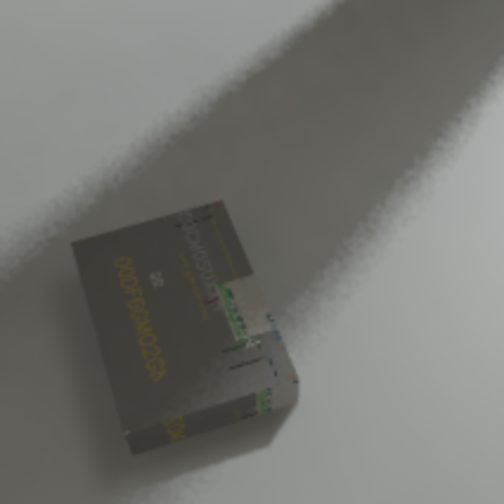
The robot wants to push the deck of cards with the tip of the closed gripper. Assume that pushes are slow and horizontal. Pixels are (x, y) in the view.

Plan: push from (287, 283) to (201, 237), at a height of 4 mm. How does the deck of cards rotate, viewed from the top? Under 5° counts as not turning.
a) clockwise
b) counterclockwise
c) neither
b
